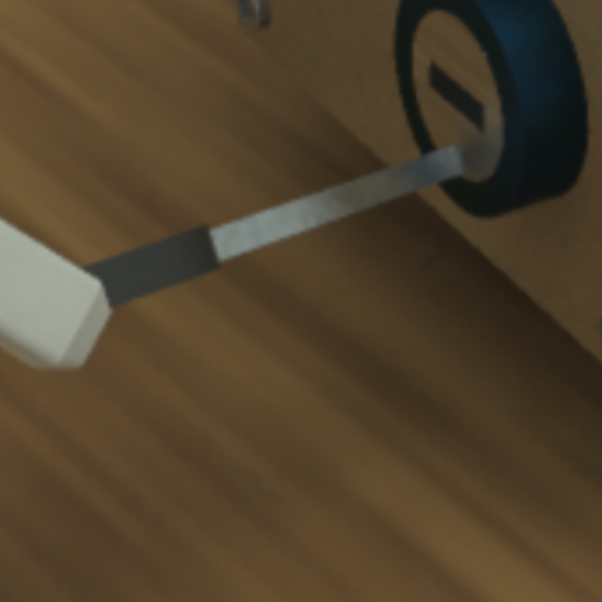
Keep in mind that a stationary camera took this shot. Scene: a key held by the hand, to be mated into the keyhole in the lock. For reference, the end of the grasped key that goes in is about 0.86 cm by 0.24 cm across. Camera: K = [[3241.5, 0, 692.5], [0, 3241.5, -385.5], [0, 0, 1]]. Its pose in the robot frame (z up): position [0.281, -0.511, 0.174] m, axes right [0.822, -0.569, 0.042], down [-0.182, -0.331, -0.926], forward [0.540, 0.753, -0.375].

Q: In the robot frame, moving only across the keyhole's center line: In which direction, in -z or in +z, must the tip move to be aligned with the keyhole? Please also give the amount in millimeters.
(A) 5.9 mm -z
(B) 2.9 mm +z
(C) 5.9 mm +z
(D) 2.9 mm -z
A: C
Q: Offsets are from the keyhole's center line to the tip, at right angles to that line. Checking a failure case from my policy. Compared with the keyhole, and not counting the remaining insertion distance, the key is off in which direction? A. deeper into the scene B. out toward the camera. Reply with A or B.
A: A
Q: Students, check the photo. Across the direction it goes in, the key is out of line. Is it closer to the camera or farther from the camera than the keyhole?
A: Farther
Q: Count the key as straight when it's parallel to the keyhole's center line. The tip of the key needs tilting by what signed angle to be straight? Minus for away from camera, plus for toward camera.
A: +13°
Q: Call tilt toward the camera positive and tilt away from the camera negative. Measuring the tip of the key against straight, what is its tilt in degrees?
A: -13°
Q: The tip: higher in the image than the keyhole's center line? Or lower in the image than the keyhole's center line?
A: lower
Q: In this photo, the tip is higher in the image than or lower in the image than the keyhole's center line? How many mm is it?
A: lower, 5.1 mm
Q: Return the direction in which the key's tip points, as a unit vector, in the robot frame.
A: [0.97, 0.20, -0.11]
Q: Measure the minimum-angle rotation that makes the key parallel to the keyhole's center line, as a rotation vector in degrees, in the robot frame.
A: [0, -7, -12]
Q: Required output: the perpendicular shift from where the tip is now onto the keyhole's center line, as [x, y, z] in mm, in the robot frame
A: [0.0, 0.4, 5.9]
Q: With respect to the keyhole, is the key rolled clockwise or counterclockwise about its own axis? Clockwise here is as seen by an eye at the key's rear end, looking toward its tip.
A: counterclockwise
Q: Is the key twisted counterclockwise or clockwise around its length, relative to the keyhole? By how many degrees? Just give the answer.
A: counterclockwise, 37°
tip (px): (453, 160)
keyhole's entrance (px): (457, 95)
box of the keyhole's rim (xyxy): [429, 58, 485, 133]
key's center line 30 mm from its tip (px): (168, 261)
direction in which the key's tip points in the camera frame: [0.68, -0.14, 0.72]
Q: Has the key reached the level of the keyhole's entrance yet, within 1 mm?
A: yes
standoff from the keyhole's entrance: 0.5 mm
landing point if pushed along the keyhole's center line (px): (458, 159)
